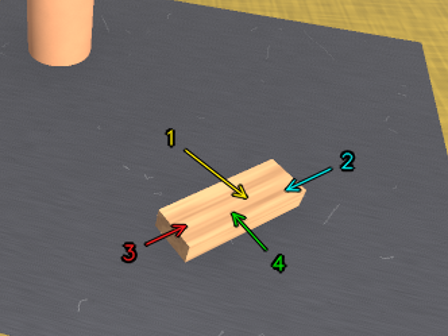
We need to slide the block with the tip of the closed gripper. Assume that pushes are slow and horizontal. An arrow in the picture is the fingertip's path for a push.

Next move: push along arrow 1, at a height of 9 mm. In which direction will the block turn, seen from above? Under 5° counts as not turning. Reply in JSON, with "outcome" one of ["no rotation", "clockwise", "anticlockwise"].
{"outcome": "clockwise"}
